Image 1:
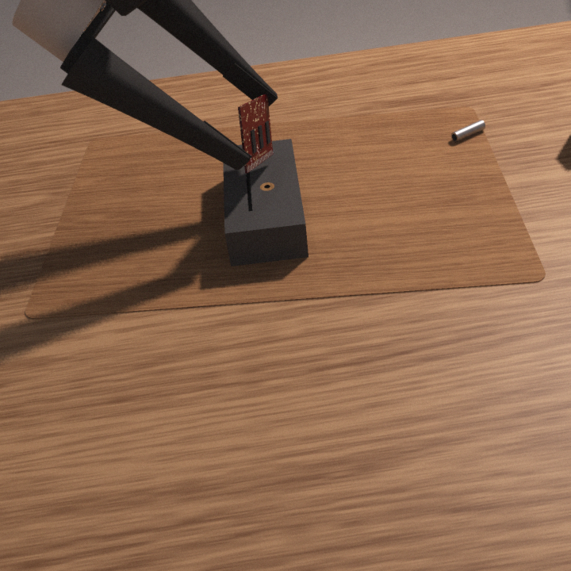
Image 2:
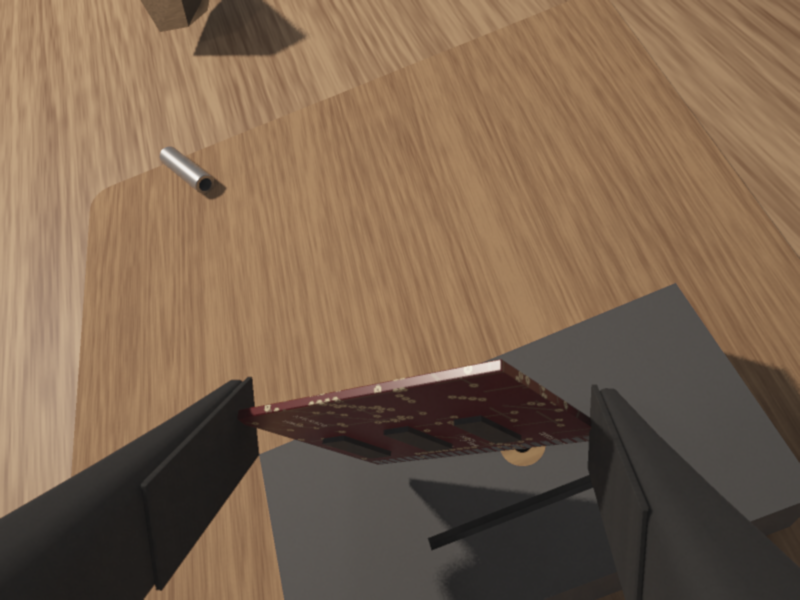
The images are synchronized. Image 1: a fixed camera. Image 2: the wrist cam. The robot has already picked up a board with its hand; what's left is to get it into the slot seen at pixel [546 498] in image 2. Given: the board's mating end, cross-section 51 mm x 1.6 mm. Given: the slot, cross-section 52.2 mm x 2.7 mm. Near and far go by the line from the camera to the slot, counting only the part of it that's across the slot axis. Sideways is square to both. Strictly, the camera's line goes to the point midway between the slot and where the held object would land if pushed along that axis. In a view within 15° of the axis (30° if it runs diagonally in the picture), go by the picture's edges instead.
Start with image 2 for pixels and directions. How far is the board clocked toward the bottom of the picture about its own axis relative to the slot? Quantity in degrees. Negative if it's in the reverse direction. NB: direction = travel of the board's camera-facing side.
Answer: 21
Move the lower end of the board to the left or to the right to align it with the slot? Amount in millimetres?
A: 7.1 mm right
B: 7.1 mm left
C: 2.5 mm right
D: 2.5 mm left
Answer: A
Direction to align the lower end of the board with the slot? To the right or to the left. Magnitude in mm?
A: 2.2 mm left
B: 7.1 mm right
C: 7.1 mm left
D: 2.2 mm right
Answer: B
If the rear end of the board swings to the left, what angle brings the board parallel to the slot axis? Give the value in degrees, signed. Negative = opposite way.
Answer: -19
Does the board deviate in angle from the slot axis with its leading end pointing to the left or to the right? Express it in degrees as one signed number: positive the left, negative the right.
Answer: -19
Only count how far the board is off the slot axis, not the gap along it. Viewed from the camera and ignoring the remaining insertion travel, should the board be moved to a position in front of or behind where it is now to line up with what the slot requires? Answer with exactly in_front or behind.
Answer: in_front
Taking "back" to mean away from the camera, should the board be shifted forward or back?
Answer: forward
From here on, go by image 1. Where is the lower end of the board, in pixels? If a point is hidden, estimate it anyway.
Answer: x=259, y=163
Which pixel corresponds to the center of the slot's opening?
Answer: x=248, y=188
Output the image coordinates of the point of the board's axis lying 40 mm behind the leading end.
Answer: x=253, y=103
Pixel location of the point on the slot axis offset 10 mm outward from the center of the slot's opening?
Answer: x=247, y=176
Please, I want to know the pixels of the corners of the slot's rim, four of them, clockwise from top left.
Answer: x=245, y=168, x=249, y=168, x=252, y=210, x=248, y=211
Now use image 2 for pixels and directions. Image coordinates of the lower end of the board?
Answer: x=482, y=449
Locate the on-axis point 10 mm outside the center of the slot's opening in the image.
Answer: x=540, y=485
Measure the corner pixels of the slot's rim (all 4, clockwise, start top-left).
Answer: x=427, y=538, x=662, y=445, x=669, y=458, x=431, y=550
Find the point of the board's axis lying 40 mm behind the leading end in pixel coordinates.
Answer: x=357, y=397
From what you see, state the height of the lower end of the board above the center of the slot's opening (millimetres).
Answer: 14.1 mm
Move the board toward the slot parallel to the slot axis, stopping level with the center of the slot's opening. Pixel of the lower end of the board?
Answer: x=493, y=469
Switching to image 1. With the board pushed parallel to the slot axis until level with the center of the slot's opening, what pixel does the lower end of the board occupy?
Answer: x=262, y=180
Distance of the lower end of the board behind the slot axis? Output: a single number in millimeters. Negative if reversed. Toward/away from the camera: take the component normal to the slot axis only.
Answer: 7.5
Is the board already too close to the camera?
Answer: No
